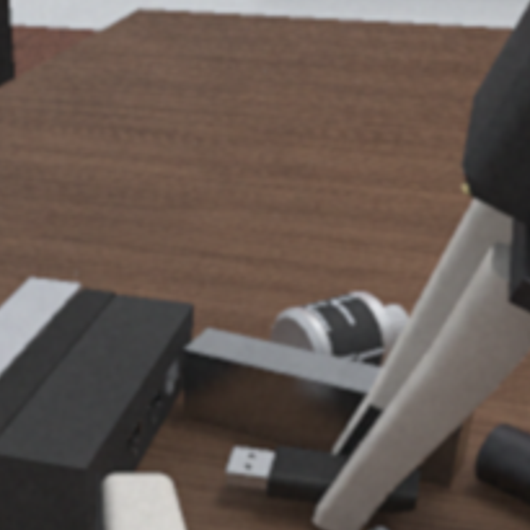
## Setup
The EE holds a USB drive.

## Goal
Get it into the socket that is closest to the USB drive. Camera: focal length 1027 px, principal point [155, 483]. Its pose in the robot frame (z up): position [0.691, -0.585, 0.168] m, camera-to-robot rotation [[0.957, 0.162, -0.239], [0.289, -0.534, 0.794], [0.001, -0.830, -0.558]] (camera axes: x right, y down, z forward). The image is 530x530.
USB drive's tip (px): [229, 465]
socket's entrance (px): [134, 436]
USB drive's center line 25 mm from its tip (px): [317, 477]
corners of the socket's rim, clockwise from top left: [141, 417], [141, 433], [127, 455], [127, 439]
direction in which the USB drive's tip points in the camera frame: [-0.97, -0.14, 0.22]
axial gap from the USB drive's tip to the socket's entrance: 29 mm
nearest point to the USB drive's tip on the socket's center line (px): [230, 451]
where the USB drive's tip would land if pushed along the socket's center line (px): [134, 449]
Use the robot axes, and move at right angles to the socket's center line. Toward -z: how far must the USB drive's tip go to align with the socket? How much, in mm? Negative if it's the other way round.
-4
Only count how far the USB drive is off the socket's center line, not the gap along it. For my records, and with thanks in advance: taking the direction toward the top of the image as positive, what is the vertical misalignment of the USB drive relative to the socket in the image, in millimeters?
-4 mm
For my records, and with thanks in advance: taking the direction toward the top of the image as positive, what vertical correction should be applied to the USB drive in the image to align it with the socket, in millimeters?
+4 mm
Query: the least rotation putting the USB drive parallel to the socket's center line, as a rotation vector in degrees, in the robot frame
[0, 0, -2]
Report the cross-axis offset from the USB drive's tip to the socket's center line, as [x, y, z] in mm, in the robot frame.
[0.0, 0.2, 4.3]
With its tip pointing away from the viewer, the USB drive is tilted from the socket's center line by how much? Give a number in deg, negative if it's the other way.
-1
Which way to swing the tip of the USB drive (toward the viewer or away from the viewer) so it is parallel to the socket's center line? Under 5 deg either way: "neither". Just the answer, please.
neither
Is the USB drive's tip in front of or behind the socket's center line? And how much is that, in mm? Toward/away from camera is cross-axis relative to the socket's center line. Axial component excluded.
Unclear from this view: somewhere between 5 mm in front and 7 mm behind. I'd look again from closer, or from another side.
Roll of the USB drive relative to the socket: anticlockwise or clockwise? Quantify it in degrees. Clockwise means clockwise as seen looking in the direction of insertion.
Can't tell exactly from this view: probably between 12 deg clockwise and 17 deg anticlockwise. I'd look again from closer, or from another side.
